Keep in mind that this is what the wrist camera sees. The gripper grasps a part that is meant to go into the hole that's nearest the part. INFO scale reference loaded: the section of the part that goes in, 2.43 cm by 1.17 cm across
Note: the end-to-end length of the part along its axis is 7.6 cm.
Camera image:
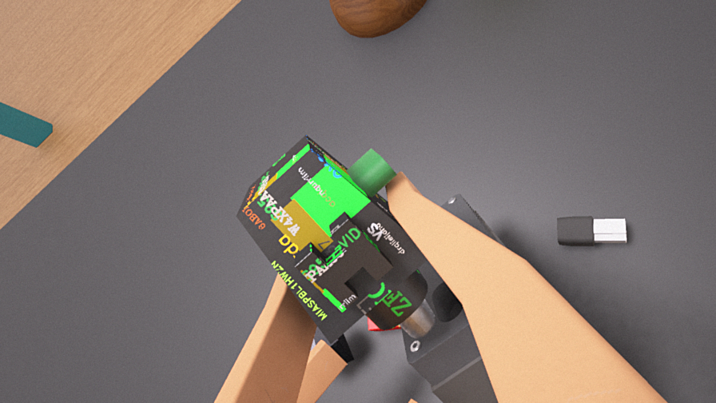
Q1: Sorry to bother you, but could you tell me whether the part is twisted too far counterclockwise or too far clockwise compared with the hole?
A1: Counterclockwise
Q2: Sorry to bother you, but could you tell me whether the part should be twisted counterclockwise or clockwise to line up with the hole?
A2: Clockwise
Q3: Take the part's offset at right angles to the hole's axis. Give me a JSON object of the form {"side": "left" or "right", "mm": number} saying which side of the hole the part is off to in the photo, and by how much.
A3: {"side": "left", "mm": 12.4}
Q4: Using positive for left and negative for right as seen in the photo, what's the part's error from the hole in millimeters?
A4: +12.4 mm
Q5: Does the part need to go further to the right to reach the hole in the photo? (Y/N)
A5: Y
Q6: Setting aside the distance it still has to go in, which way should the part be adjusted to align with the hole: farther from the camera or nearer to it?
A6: Farther
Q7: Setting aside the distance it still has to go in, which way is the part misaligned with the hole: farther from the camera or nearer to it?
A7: Nearer
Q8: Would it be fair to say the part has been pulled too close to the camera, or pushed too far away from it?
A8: pulled
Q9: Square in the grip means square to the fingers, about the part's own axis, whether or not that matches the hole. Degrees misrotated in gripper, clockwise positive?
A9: -10.2°
